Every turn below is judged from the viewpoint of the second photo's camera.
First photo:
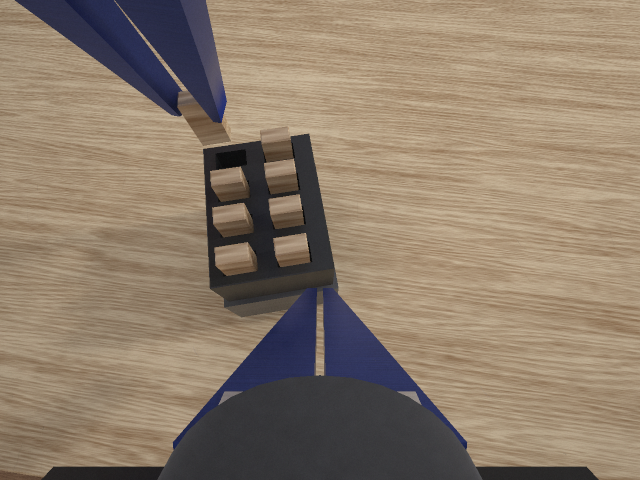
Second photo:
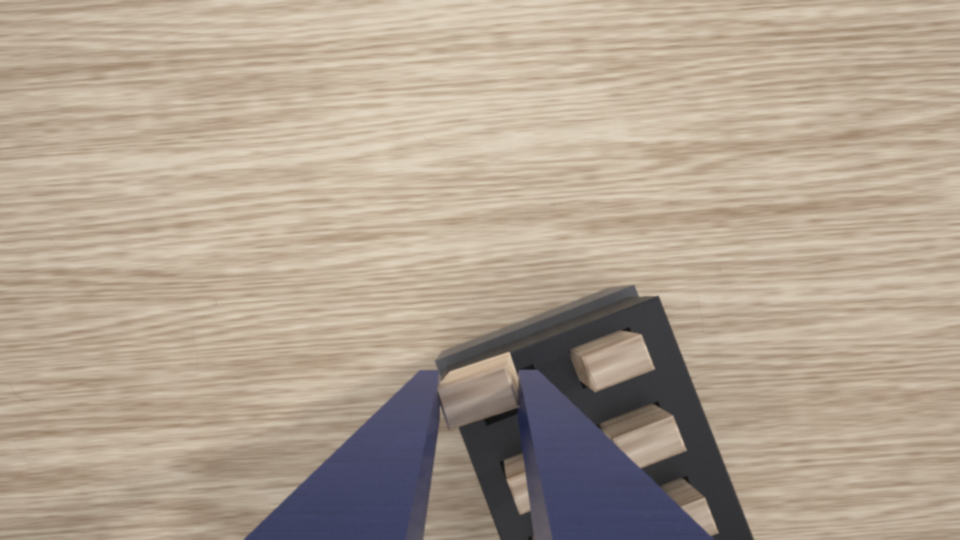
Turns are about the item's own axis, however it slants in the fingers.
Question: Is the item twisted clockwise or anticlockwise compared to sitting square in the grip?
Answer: Anticlockwise
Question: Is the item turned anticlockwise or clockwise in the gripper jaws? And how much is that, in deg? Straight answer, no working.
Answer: 19 degrees anticlockwise
